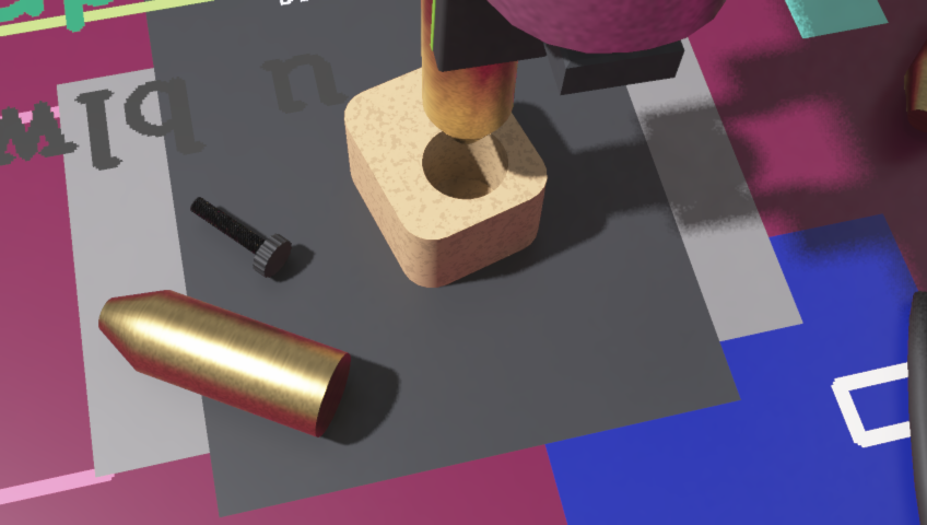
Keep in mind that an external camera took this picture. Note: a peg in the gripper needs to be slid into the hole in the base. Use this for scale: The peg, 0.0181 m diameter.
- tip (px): (466, 129)
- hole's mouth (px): (465, 162)
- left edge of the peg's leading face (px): (448, 128)
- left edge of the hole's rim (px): (422, 159)
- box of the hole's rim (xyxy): [422, 125, 508, 199]
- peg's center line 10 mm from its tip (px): (467, 101)
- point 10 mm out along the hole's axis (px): (466, 136)
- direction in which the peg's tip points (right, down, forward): [-0.03, 0.46, 0.89]
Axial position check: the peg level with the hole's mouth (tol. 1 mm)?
no
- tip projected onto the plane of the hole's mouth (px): (465, 152)
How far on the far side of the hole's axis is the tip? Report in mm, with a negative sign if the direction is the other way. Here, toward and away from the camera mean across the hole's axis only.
2.3
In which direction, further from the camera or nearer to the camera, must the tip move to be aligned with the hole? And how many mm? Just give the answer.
nearer, 2.3 mm
